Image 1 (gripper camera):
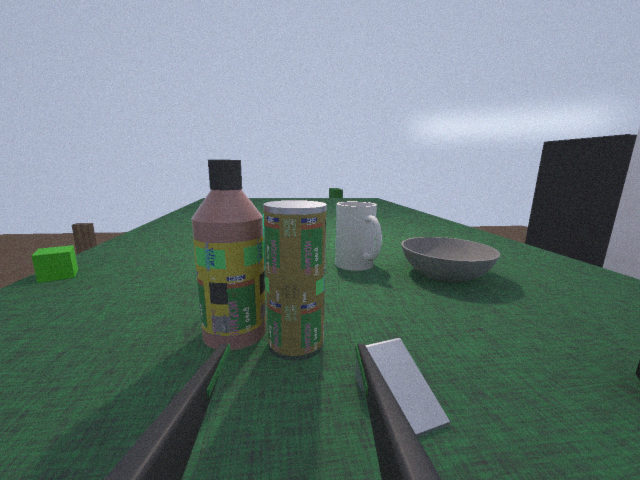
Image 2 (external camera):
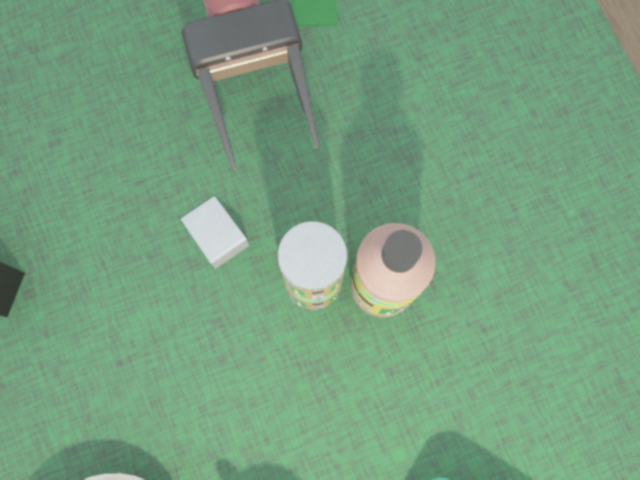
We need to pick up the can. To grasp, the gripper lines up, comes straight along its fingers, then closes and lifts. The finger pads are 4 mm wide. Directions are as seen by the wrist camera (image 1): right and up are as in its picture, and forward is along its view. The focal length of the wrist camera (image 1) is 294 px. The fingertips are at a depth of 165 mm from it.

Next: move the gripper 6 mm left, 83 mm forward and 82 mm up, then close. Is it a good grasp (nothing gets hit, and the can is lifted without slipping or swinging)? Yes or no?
Yes
